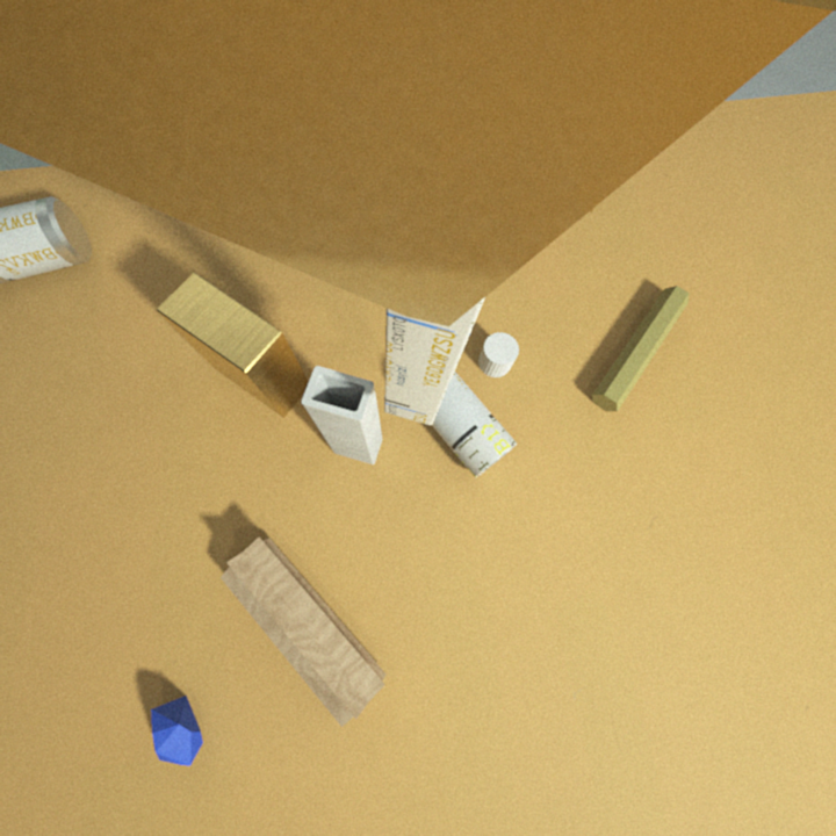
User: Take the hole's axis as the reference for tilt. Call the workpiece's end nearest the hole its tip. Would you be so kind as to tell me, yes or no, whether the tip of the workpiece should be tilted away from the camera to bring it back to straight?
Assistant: No

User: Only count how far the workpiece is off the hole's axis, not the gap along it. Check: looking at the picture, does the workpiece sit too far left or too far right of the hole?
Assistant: Too far right

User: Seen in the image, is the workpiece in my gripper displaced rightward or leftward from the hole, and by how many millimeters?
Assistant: Rightward, 23.1 mm

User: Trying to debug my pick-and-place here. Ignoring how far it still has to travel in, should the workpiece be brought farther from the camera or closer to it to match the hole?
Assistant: Farther

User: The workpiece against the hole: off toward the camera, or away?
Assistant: toward the camera

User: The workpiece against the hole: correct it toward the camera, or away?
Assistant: away

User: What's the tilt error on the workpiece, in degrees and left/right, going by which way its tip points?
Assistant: 2° left

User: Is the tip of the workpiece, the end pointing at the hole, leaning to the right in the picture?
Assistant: No

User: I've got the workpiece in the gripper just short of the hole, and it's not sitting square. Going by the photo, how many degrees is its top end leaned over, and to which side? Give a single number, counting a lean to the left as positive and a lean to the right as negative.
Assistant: -2°
